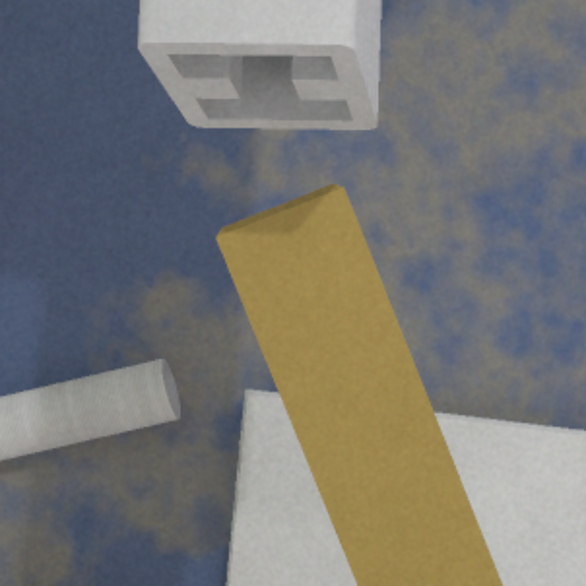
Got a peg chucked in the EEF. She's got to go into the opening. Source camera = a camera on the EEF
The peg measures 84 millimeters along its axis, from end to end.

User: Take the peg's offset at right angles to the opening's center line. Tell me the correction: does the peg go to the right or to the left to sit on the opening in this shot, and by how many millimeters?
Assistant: To the left, 2 millimeters

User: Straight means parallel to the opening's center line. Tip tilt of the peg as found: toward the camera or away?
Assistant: As found, the tip is tilted 4° toward the camera.

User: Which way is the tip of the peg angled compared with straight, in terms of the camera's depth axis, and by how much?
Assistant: Toward the camera, 4°

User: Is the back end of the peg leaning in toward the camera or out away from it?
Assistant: away

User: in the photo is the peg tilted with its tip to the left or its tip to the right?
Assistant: left

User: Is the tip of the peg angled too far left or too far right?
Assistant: Too far left

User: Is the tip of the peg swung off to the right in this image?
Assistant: No.

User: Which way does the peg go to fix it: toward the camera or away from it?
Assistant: Toward the camera, 13 mm.

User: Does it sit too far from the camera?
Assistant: Yes.

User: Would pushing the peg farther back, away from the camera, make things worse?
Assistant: Yes
